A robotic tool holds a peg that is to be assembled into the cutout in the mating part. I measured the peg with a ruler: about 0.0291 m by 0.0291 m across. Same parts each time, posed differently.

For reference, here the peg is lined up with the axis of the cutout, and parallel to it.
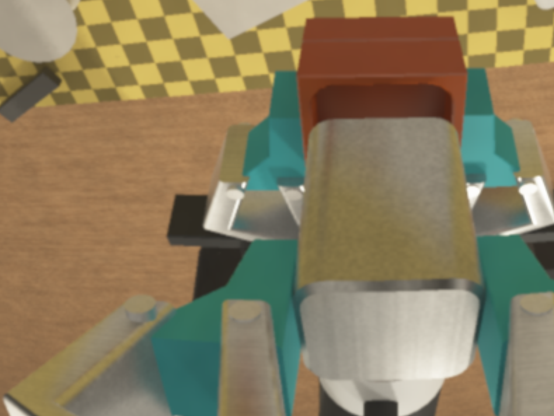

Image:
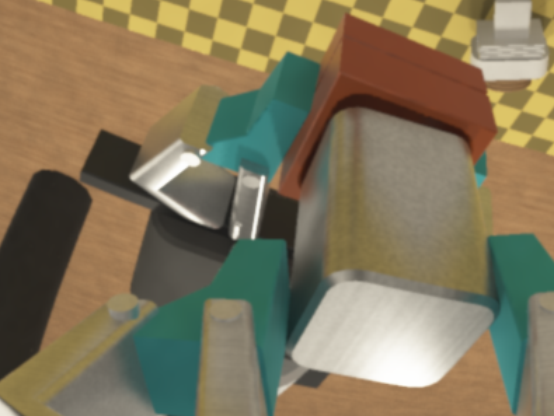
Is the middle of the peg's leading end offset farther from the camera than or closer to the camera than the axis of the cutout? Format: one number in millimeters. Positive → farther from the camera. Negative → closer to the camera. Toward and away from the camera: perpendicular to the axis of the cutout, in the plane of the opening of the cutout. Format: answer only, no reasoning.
0.1
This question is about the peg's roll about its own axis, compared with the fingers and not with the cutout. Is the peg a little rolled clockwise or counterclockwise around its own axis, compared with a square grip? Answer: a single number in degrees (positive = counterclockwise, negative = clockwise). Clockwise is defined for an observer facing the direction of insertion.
-22
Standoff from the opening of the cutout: 1.4 mm
